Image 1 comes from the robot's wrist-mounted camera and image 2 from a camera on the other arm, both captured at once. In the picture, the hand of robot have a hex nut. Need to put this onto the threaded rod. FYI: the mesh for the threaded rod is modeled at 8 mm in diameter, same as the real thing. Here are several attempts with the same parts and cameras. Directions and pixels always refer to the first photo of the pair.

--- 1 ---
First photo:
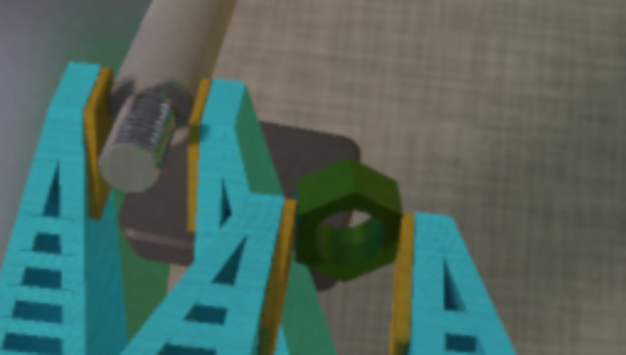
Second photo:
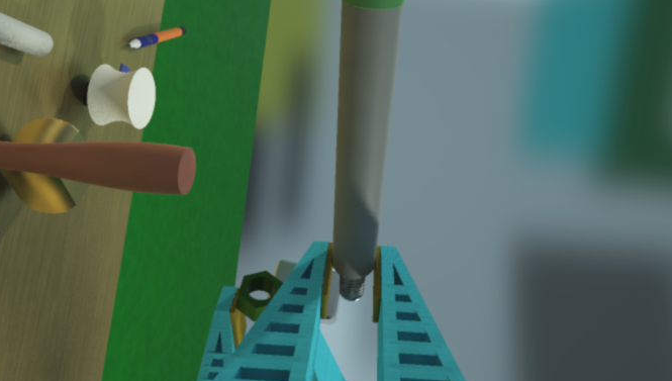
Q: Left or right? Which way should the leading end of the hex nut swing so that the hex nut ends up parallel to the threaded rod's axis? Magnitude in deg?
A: 9° right

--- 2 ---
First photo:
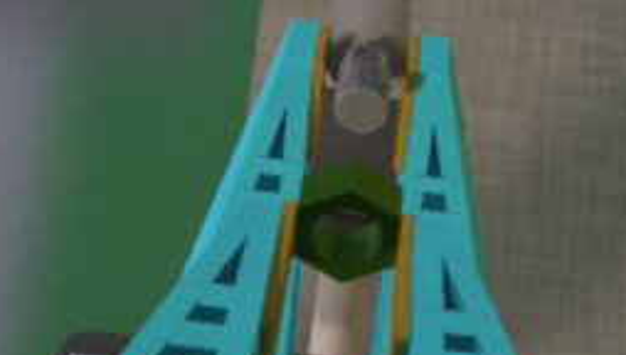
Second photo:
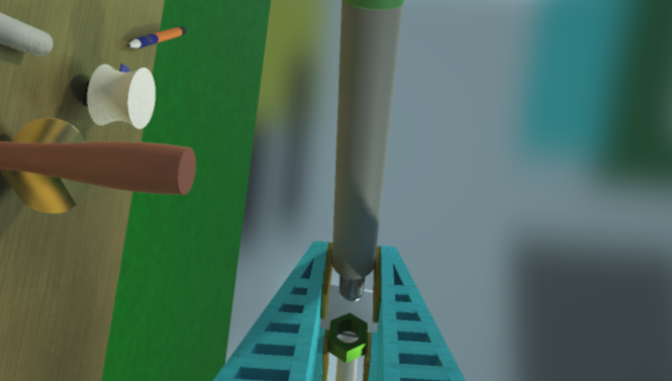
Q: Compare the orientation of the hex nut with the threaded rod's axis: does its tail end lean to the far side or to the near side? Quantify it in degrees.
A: 0°
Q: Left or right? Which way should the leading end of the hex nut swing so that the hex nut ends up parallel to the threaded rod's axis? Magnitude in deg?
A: 0°
